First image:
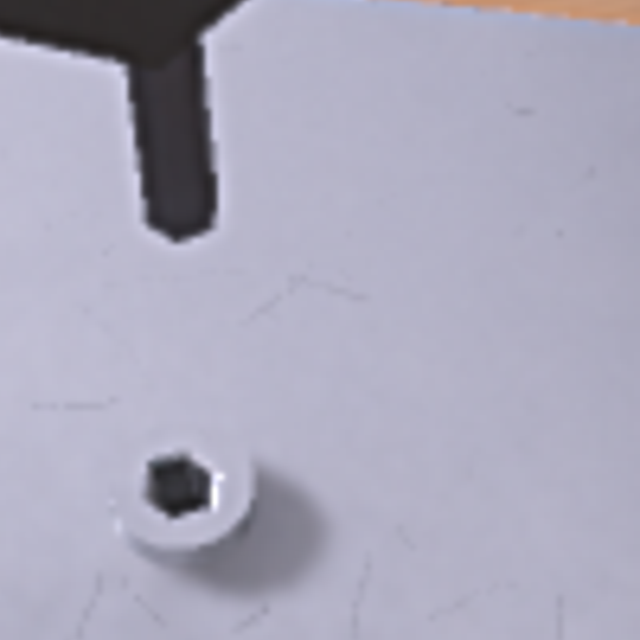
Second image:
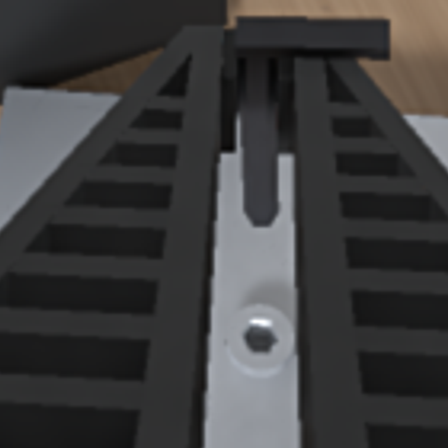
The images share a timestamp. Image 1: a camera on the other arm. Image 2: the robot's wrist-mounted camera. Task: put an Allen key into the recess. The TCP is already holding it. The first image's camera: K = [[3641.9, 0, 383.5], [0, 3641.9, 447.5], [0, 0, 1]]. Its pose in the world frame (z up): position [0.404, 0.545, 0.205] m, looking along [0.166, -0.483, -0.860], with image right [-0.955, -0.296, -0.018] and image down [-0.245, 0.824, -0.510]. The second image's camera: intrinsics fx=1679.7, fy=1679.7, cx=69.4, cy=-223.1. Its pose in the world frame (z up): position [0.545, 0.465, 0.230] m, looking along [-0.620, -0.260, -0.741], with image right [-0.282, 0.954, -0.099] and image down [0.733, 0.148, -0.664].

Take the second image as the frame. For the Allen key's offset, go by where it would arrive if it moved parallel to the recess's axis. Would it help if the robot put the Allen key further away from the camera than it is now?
No
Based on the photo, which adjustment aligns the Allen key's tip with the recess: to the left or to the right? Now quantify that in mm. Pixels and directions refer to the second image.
Left, 0.7 mm
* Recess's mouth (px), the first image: (180, 484)
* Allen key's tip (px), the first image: (182, 214)
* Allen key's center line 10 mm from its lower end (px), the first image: (170, 105)
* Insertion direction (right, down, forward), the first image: [0.02, 0.51, 0.86]
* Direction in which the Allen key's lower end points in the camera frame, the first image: [0.02, 0.51, 0.86]
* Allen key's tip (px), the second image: (261, 213)
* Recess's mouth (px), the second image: (260, 336)
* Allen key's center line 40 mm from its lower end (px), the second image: (256, 31)
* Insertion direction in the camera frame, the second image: [0.10, 0.66, 0.74]
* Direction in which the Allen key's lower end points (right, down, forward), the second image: [0.10, 0.66, 0.74]
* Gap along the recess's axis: 30.7 mm
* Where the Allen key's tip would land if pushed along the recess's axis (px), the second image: (264, 321)
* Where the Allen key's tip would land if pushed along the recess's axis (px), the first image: (215, 495)
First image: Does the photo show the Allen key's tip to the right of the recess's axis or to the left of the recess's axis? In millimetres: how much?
Right, 2.0 mm
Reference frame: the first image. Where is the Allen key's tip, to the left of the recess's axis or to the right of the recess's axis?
Right
